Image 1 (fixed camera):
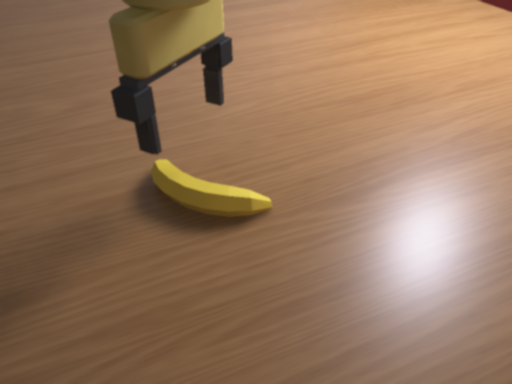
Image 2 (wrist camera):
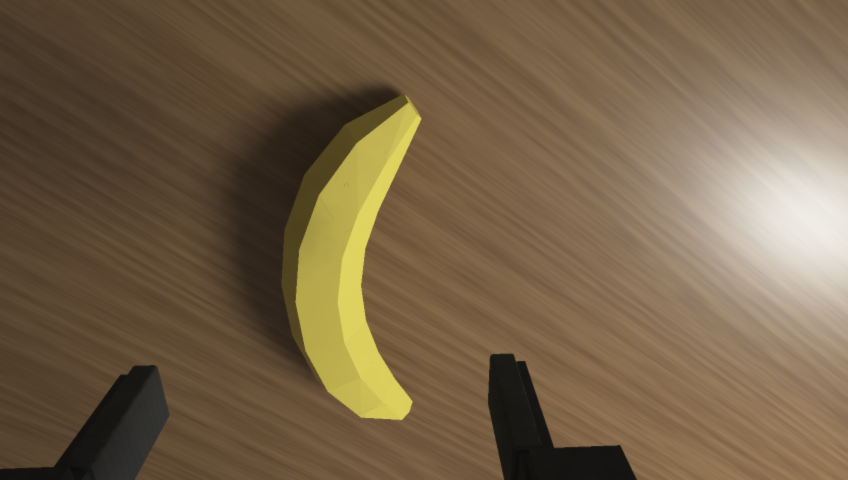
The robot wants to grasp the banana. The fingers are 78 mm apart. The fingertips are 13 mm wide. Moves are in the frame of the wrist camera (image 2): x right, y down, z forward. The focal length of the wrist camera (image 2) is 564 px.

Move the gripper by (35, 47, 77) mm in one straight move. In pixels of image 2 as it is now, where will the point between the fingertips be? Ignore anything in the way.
(454, 455)

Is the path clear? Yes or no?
Yes
